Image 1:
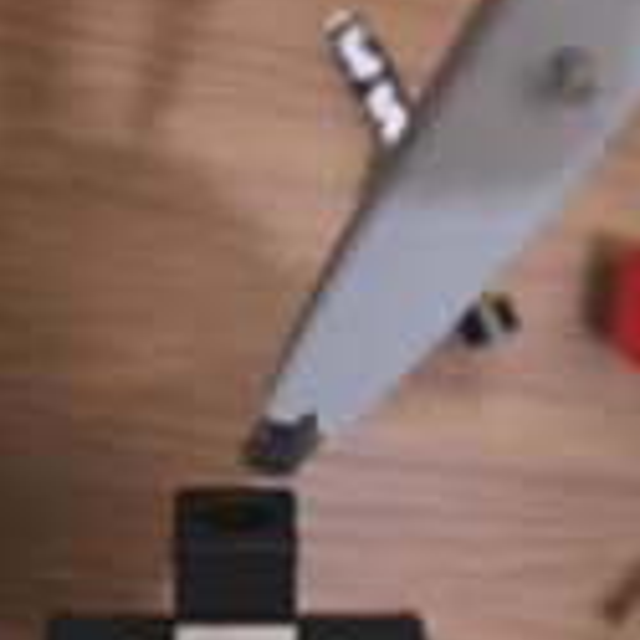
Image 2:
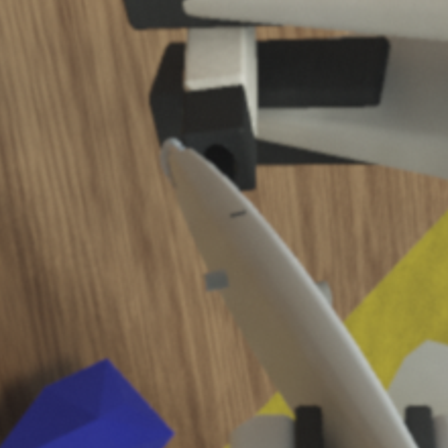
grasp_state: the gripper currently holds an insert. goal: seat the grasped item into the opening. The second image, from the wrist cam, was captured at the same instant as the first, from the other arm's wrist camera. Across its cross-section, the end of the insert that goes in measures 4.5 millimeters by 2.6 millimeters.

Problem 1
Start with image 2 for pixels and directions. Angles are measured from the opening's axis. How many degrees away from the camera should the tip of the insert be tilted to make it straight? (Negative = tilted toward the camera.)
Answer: -24°

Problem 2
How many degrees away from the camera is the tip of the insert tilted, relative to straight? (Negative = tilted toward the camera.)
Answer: 24°

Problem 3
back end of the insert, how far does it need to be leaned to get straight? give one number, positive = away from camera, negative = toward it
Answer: +24°

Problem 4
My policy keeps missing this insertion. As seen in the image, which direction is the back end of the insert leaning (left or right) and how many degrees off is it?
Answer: Right, 12 degrees

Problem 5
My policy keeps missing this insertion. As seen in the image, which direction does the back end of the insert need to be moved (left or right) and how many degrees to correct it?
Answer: Left, 12 degrees

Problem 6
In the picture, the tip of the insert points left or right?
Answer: left

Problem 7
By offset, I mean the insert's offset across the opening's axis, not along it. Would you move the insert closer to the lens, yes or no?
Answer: No

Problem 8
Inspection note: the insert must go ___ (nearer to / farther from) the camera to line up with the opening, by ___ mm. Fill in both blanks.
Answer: Farther from, 1.2 mm

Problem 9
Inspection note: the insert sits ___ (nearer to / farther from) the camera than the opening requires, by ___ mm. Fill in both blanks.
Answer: Nearer to, 1.2 mm

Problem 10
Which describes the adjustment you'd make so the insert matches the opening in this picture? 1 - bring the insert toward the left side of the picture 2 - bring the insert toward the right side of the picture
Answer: 2
